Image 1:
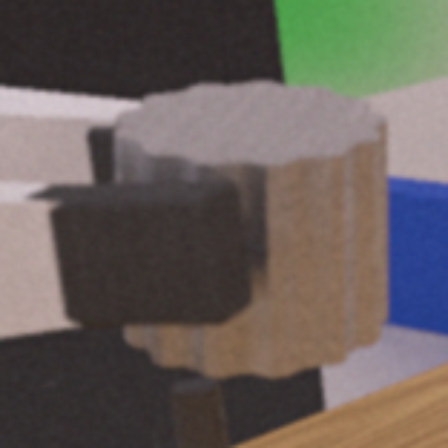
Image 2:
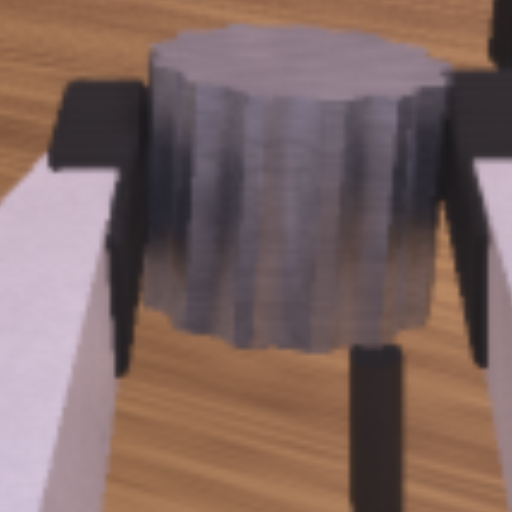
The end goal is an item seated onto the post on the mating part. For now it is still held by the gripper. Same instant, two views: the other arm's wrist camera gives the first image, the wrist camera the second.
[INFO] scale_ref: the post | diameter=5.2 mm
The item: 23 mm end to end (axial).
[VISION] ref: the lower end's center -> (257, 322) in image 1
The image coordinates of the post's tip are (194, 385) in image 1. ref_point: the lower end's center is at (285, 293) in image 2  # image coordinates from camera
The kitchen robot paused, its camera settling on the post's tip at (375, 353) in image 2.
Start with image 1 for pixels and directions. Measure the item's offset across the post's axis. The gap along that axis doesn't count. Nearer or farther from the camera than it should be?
farther

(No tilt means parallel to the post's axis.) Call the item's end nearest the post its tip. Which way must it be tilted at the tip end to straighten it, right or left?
right

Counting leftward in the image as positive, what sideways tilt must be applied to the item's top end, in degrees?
5°

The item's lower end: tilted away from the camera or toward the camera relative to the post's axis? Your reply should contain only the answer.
Away

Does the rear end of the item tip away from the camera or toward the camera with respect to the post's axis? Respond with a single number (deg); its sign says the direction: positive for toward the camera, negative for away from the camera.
8
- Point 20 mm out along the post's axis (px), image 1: (169, 204)
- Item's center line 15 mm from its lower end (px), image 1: (254, 194)
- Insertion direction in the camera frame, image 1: [0.08, 0.97, 0.25]
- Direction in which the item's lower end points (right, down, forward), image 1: [-0.05, 0.93, 0.36]
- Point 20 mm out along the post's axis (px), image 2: (374, 163)
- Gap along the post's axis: 4.3 mm
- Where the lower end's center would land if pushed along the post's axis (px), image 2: (286, 332)
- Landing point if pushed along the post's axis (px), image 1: (262, 360)

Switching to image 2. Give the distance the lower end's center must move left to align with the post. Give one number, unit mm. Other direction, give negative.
-8.5

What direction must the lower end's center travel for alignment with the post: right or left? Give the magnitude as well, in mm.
8.5 mm right
